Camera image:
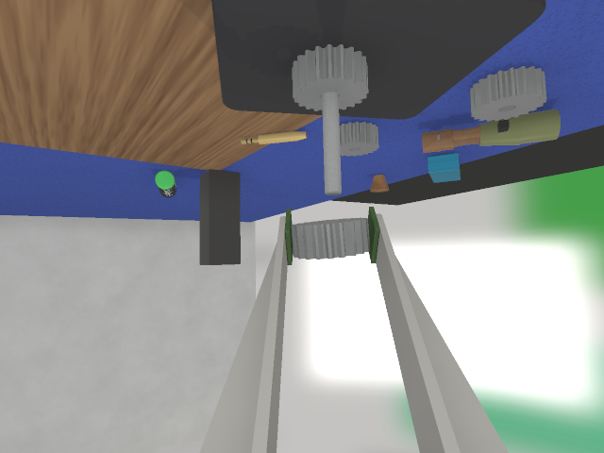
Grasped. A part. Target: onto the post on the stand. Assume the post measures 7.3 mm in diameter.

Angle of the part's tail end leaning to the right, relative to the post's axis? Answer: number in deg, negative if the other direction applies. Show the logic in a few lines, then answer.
Leading end at (328, 221)
10 mm back along its center line: (330, 244)
If it were straight, that would be at (329, 244)
The difference has a component of 1.4 px to the right
At about 2.33 px/mm, that's 1.4 / 2.33 = 0.6 mm
Its tail end leans asin(0.6 / 10) = 3° that way, so its leading end points to the left
So: +3
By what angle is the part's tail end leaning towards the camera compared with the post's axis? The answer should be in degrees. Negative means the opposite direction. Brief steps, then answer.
If it were straight, the part would be seen about 84° from end-on
It's seen about 93° from end-on
Its tail end leans 93 - 84 = 9° further from the camera, so its leading end points nearer to the camera
So: -9
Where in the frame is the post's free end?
(333, 194)
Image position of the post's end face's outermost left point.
(326, 194)
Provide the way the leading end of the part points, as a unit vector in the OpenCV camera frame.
[-0.10, -0.99, -0.06]
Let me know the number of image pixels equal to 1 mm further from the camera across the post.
0.4
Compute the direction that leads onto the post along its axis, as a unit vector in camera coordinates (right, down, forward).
[-0.02, -1.00, 0.08]
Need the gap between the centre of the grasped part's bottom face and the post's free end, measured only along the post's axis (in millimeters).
11.9
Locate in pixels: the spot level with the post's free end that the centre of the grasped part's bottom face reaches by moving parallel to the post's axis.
(327, 194)
